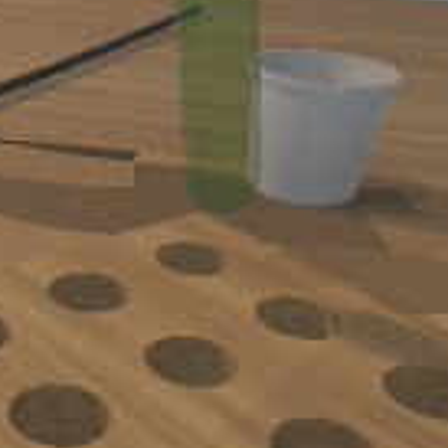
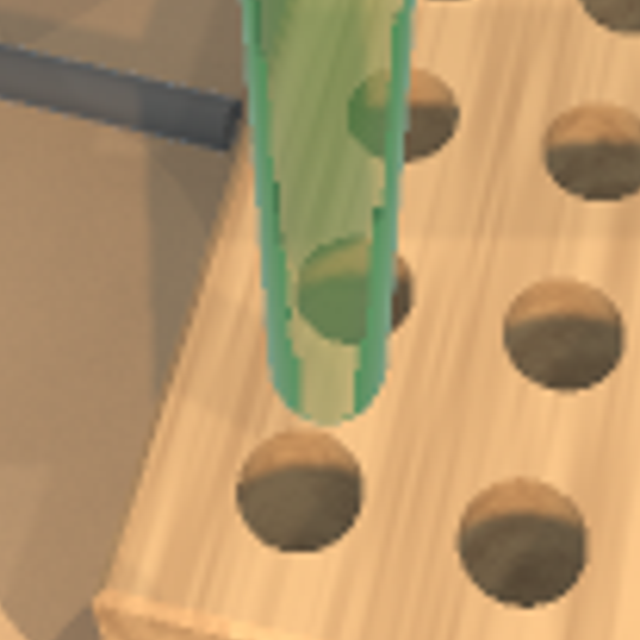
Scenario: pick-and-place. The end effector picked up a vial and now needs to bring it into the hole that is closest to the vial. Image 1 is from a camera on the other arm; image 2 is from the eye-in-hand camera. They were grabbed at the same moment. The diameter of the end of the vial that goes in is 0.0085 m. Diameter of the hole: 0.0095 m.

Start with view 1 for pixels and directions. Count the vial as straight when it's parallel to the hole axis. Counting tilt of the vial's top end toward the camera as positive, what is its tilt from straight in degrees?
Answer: -2°
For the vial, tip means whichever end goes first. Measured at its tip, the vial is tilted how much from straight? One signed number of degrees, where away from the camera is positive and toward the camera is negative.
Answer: -2°
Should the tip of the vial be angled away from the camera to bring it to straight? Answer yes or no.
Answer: yes
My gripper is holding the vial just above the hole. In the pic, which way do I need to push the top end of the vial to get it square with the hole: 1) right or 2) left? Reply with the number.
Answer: 1
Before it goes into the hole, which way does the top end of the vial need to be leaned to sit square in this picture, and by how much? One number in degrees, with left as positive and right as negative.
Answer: -10°
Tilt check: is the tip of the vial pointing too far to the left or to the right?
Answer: right
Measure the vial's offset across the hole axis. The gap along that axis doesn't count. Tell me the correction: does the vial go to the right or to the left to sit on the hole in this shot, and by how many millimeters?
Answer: To the left, 2.8 millimeters
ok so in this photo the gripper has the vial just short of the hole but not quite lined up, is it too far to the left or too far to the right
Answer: too far to the right
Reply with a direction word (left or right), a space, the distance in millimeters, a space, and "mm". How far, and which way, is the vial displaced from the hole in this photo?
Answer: right 2.8 mm
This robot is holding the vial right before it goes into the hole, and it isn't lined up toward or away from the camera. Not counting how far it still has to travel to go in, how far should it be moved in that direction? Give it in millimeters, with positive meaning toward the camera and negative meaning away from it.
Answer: -4.2 mm
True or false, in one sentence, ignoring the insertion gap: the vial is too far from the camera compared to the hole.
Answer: False, it is not too far from the camera.
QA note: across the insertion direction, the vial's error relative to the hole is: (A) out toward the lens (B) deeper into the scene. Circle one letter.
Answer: A
